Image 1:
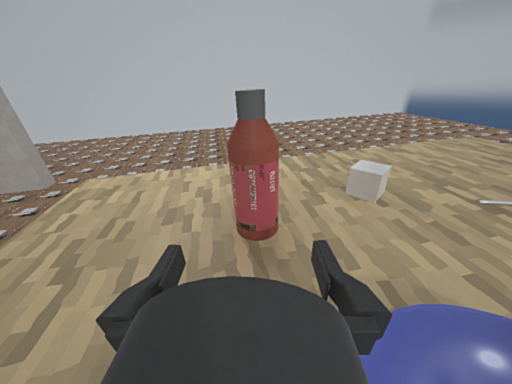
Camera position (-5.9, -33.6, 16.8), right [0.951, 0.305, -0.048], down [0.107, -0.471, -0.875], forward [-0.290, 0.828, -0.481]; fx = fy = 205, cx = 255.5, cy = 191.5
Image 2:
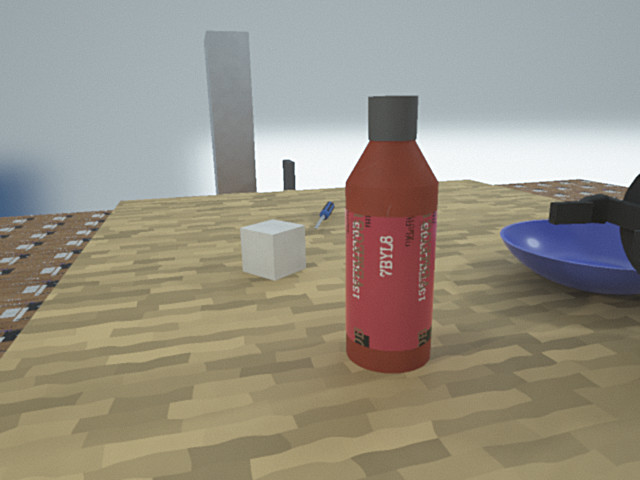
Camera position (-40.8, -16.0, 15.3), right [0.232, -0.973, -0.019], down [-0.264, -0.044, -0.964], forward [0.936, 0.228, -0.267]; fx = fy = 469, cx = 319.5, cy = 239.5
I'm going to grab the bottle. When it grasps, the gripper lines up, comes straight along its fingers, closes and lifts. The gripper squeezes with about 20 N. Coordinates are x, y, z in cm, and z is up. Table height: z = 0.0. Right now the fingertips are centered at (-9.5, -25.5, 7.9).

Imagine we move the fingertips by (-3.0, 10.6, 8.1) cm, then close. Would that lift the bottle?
No
